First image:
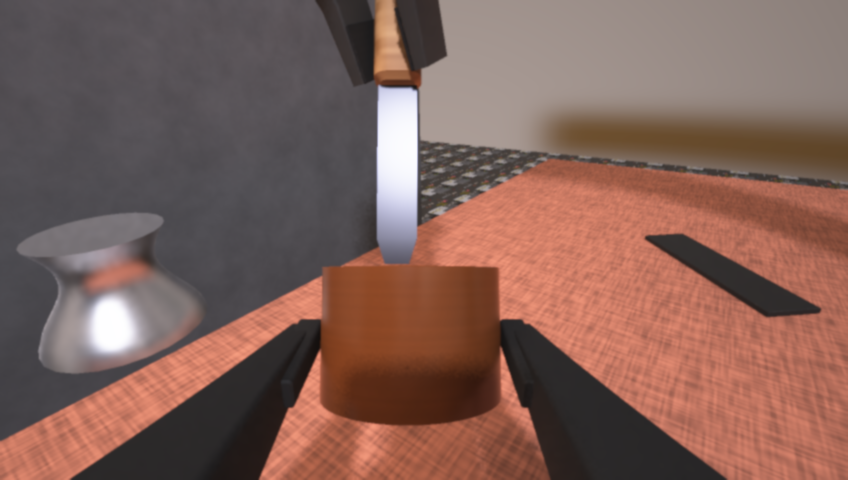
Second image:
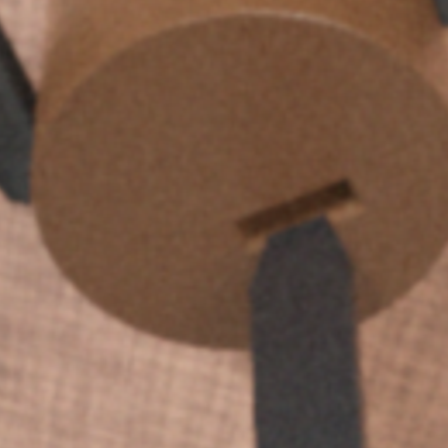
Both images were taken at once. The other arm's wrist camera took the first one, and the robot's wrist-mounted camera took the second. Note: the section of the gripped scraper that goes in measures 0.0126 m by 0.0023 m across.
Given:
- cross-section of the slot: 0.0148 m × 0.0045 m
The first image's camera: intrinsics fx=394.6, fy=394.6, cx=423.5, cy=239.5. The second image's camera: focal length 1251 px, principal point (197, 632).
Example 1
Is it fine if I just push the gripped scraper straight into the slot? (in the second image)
Yes. It's lined up and straight, so slide it straight in.
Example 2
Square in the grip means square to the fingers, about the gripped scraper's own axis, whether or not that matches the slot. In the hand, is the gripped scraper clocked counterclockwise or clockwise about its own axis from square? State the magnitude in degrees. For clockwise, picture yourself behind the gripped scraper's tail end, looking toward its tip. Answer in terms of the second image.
Counterclockwise, 27.1 deg
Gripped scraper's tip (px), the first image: (396, 263)
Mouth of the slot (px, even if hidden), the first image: (396, 268)
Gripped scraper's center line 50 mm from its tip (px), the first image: (397, 110)
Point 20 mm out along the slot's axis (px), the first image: (397, 205)
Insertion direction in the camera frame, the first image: [0.00, 1.00, -0.09]
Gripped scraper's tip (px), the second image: (298, 227)
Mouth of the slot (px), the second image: (296, 216)
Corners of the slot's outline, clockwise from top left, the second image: (233, 225), (346, 182), (359, 208), (249, 249)
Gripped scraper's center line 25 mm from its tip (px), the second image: (306, 388)
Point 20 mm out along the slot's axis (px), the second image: (302, 342)
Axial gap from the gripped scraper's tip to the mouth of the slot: 1.3 mm
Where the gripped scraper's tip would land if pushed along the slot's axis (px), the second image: (297, 219)
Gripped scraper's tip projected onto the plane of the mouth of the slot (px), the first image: (396, 268)
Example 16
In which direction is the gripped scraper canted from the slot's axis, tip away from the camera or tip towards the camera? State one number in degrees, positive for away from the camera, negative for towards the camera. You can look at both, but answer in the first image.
0.0
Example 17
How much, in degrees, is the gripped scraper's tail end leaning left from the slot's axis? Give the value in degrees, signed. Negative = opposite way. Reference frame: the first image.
0.0
